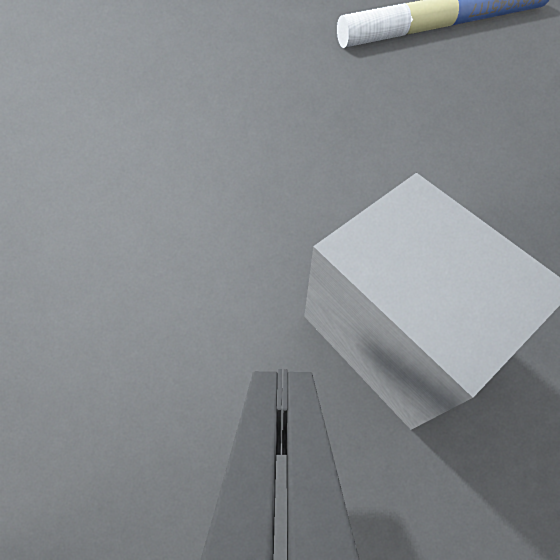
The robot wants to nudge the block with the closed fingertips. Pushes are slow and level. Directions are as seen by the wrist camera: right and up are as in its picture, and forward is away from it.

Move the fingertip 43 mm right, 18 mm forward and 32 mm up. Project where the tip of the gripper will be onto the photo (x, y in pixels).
(425, 267)

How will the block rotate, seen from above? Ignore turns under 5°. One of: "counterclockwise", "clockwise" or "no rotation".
clockwise

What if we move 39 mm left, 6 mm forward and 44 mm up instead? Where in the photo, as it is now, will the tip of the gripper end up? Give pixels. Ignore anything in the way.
(135, 222)

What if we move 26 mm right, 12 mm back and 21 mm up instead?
(401, 311)

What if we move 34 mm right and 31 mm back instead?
(476, 441)

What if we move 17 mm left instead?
(214, 390)

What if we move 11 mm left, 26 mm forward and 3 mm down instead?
(248, 375)

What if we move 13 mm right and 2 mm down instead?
(334, 398)

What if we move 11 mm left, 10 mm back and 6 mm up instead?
(232, 376)

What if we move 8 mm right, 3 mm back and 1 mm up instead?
(313, 388)
